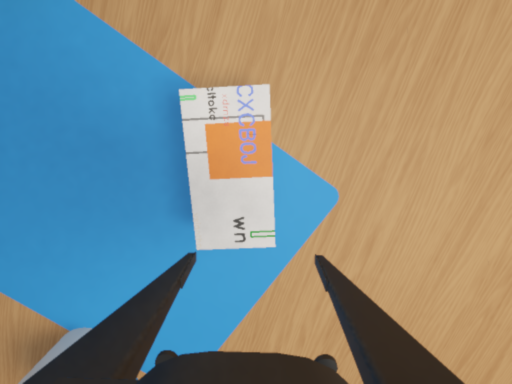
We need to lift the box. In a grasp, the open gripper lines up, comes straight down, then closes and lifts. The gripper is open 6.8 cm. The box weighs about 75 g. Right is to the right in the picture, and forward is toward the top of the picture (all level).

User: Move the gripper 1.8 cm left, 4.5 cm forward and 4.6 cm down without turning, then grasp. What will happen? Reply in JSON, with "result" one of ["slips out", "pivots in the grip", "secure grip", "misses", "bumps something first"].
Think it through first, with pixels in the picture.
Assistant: Open fingertips: (184, 166) and (279, 168)
Their height above the table: 4.0 cm
Way in: clear.
The fingers overlap it by 0.6 cm from their tips.
Width at the pads: 5.8 cm
Once gripped, the pads press on it head-on.
Weight: about 75 g
Center of mass: (233, 168), 0.3 cm horizontally from the middle of where it's gripped
The pads can hold that.
Answer: {"result": "secure grip"}

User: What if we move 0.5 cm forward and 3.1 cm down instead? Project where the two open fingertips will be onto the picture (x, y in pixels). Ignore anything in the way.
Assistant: (207, 228) and (305, 230)

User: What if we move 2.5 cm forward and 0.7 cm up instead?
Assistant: (190, 219) and (319, 221)

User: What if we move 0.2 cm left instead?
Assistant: (193, 256) and (311, 258)

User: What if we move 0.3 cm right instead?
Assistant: (200, 256) and (319, 258)

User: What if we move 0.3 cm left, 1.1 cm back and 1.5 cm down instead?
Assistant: (198, 261) and (304, 263)

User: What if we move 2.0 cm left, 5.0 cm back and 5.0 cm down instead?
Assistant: (190, 283) and (274, 285)

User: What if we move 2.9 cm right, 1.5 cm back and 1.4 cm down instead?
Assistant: (247, 267) and (354, 270)

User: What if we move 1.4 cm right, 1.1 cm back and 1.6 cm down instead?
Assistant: (225, 260) and (331, 262)
